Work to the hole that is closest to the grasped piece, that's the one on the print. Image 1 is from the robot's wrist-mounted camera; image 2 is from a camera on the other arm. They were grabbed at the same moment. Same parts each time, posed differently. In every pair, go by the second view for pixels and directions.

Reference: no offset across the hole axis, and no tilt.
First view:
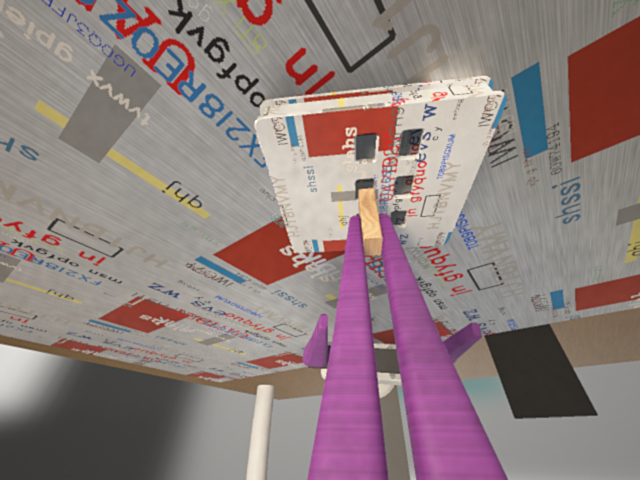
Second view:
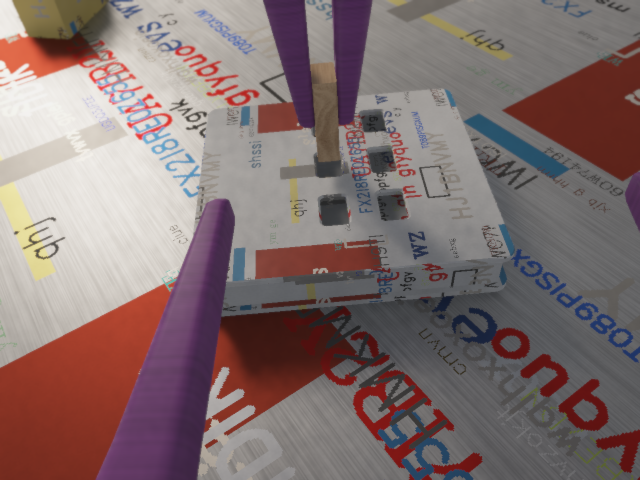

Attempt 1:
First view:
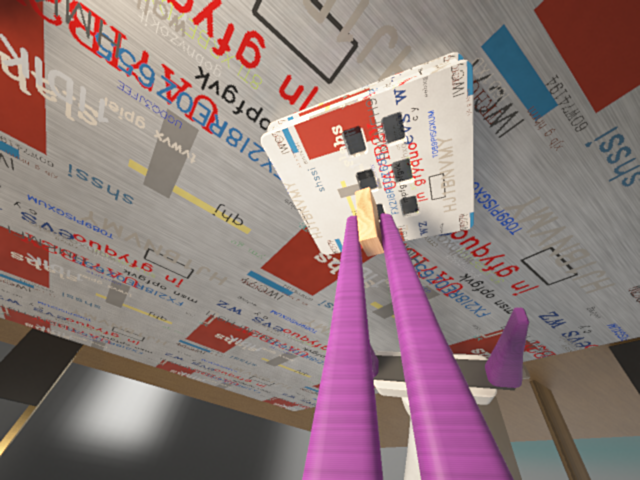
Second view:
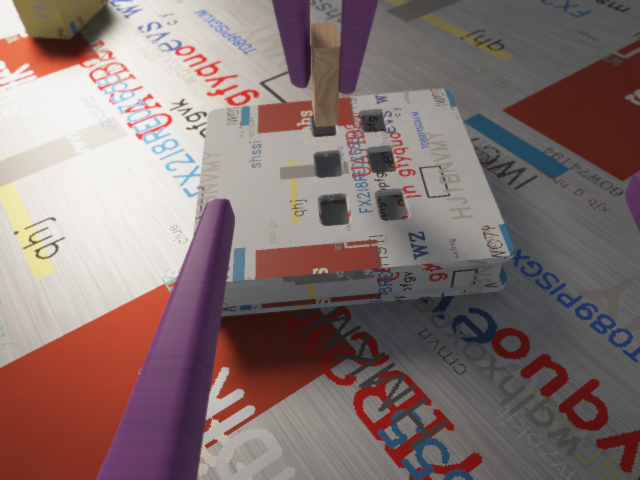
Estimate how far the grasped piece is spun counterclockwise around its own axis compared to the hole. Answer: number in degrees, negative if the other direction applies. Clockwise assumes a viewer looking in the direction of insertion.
2
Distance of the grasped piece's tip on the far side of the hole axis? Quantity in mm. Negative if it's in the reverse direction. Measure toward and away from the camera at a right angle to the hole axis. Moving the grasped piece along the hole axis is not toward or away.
2.9
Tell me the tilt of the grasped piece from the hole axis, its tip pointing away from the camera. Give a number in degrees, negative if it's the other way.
8
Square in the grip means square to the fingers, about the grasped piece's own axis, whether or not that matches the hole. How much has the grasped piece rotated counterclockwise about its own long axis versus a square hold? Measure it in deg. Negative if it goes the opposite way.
18
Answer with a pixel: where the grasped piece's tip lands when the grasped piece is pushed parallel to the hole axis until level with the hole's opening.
[327, 158]

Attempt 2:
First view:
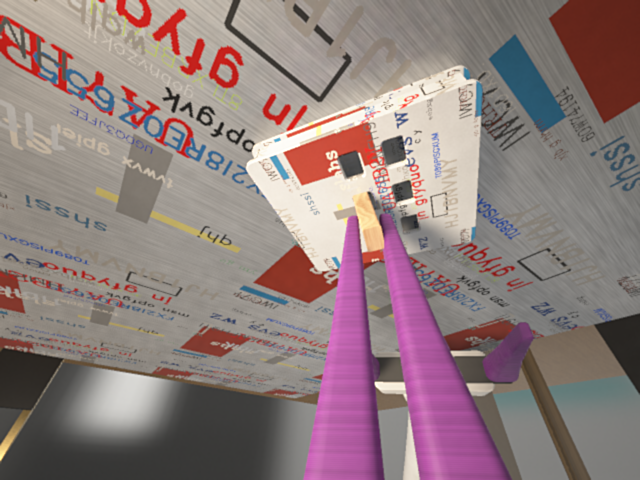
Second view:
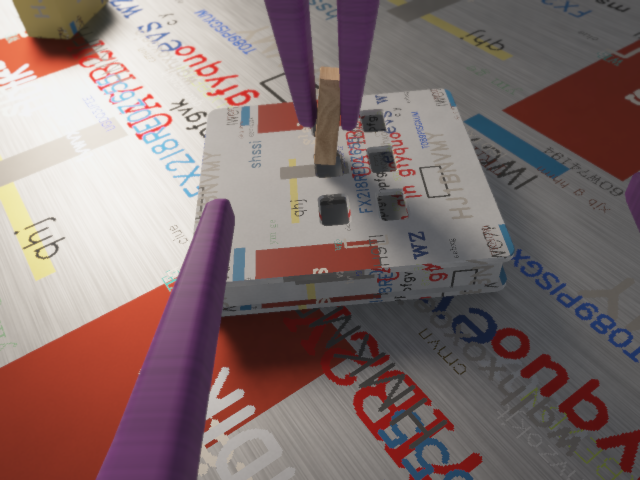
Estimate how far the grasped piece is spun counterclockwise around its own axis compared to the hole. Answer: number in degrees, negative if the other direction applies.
-4
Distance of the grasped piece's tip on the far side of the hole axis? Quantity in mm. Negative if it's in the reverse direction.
2.0
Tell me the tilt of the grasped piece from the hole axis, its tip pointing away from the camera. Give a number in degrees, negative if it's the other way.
-11
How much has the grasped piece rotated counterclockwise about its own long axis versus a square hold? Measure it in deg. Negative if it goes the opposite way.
12
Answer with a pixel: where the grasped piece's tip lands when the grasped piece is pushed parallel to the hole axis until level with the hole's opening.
[325, 160]
